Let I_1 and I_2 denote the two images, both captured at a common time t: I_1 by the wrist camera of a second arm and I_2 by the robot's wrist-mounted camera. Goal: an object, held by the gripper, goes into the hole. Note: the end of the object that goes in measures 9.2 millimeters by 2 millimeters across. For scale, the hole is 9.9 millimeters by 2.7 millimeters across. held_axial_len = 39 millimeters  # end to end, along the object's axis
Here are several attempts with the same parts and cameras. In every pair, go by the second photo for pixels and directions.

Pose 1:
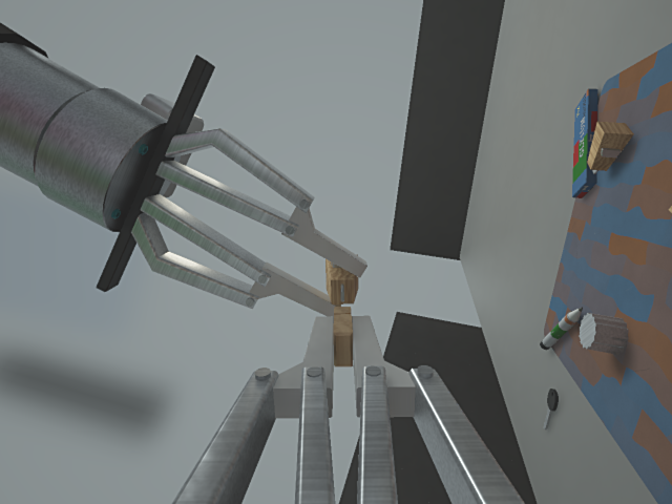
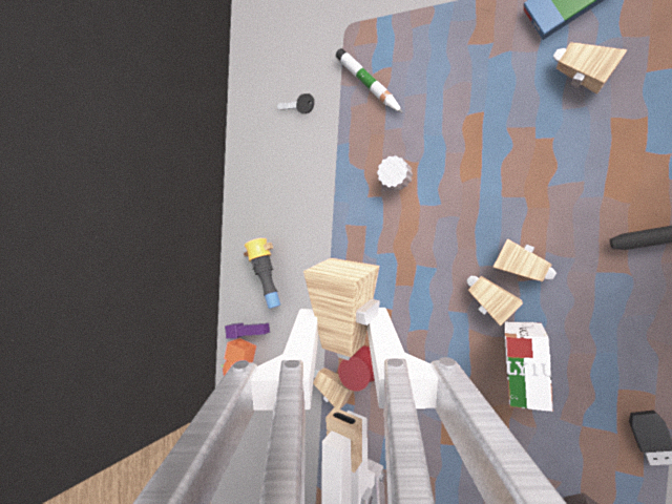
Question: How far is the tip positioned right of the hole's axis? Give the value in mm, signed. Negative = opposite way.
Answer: 0
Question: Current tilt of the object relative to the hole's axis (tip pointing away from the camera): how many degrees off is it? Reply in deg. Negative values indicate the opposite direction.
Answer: 0
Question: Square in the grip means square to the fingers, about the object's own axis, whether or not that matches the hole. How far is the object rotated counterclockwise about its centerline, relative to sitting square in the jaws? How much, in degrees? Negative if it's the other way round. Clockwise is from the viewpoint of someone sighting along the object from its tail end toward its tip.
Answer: -31

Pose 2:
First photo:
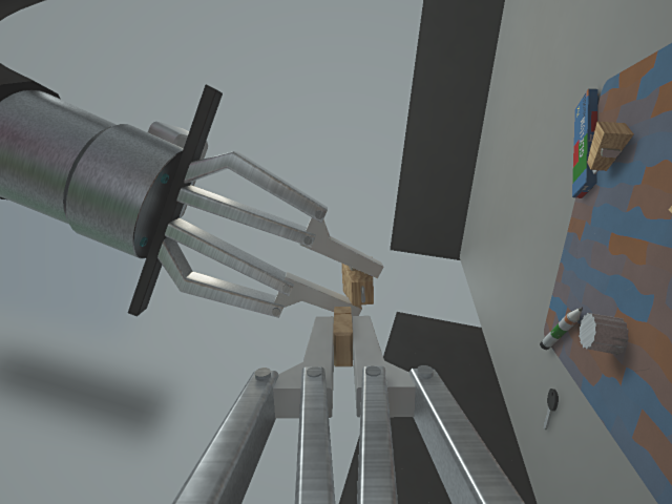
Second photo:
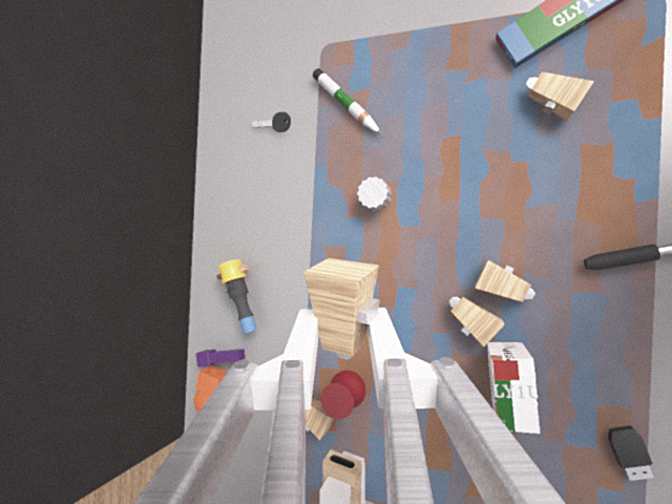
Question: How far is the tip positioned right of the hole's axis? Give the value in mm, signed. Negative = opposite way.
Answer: 0
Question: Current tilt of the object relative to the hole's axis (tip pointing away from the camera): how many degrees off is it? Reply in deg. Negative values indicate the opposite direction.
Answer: 2
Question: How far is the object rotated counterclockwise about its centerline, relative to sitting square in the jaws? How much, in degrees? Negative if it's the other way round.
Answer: -28

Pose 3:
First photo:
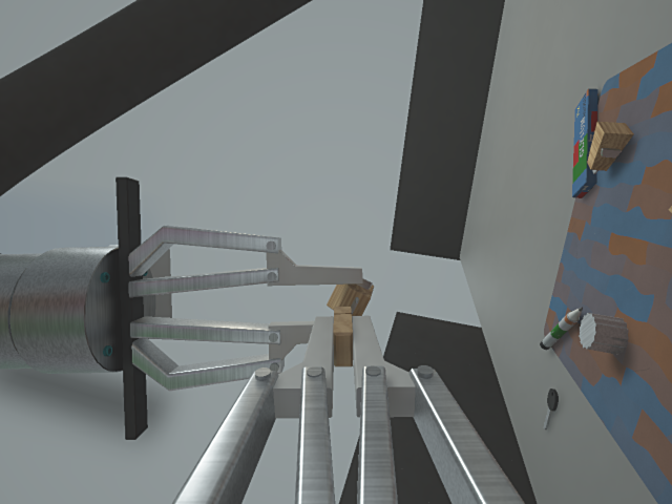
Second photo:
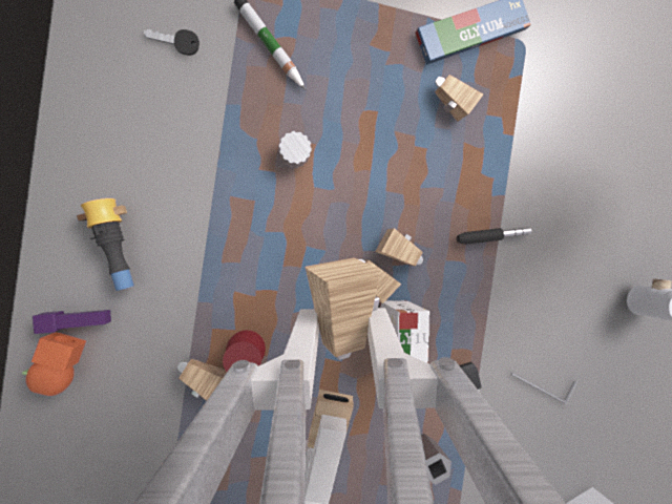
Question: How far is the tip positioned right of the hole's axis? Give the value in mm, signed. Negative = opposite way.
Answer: -1
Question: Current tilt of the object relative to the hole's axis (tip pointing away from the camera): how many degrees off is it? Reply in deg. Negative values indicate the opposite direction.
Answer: 3
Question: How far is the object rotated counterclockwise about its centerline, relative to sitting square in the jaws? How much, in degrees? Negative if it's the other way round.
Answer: 28
